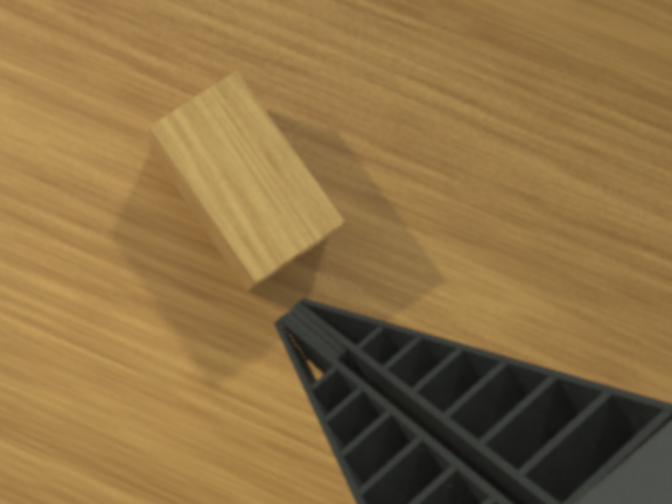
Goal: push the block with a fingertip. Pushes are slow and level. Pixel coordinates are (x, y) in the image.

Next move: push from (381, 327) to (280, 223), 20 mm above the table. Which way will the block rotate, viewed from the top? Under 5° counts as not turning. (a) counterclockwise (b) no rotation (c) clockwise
b
